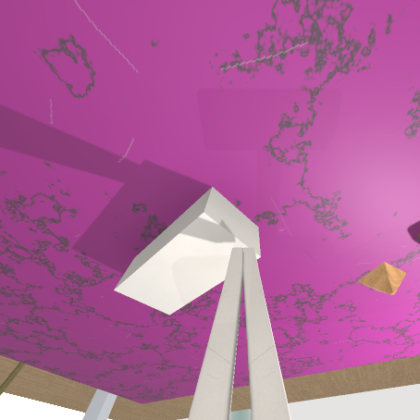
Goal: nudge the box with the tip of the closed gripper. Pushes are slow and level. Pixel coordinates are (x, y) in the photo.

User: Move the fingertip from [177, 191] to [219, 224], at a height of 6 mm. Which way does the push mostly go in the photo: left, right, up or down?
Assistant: right

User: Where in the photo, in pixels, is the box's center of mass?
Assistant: [188, 257]

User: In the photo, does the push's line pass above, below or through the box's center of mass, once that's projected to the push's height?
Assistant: Above it

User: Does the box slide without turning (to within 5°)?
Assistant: No
